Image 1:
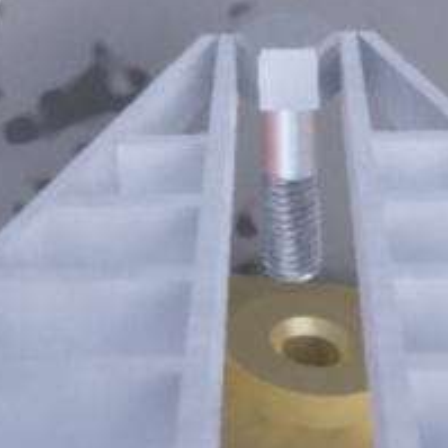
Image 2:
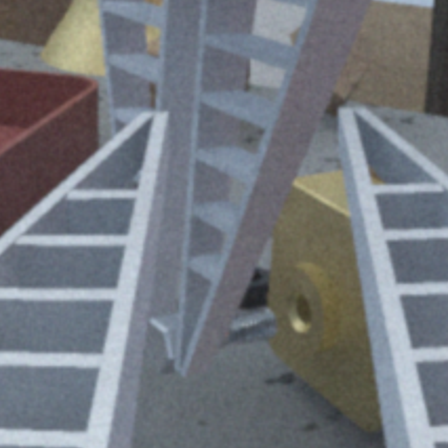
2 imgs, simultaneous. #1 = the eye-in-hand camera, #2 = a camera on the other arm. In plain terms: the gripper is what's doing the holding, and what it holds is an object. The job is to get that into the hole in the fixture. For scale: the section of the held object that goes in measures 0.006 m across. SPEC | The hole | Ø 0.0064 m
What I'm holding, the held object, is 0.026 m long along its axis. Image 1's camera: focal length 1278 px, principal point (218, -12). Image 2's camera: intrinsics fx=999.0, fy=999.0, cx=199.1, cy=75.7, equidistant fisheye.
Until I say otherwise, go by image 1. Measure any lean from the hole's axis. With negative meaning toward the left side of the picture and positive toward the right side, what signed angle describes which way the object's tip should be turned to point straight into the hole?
-7°

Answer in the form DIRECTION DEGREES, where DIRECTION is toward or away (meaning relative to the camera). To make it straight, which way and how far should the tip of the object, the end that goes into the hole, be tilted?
toward 5

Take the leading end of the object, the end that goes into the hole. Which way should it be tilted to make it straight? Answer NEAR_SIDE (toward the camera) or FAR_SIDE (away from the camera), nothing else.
NEAR_SIDE
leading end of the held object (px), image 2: (268, 323)
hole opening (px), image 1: (312, 341)
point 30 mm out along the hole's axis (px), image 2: (165, 339)
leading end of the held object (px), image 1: (292, 266)

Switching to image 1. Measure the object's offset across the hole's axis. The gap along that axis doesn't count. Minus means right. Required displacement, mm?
-3.0 mm

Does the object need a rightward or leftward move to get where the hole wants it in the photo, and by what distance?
Rightward, 3.0 mm
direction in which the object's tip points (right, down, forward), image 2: [0.82, -0.02, 0.57]
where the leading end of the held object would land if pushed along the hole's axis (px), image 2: (307, 314)
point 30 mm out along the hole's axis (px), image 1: (347, 77)
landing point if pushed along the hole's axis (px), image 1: (283, 341)

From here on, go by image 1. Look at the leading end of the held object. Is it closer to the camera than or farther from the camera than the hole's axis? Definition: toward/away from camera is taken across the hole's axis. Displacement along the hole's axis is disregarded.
closer
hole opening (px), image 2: (298, 311)
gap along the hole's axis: 0.90 cm
